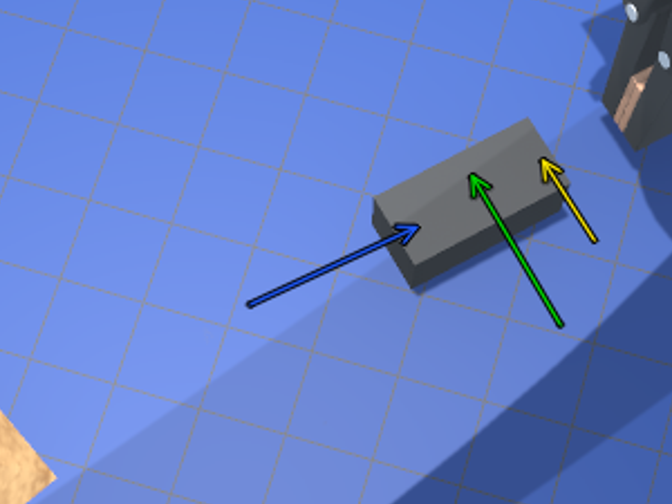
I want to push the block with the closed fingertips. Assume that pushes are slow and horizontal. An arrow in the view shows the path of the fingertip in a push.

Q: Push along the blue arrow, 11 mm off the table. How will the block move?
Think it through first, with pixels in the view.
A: The push goes from [249, 304] to [416, 227].
In the view, it goes mostly right.
The center of mass is at [469, 204].
The push's line passes through the center of mass.
Pushing right, through the center of mass, slides it with almost no turn.
Answer: It slides along with almost no turn.
